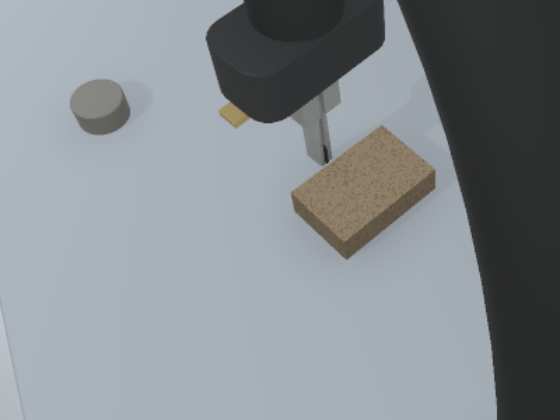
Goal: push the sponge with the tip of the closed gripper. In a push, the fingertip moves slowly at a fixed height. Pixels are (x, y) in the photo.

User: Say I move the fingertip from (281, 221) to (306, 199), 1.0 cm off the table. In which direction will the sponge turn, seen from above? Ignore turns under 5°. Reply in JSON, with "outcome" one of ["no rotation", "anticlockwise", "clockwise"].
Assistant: {"outcome": "clockwise"}
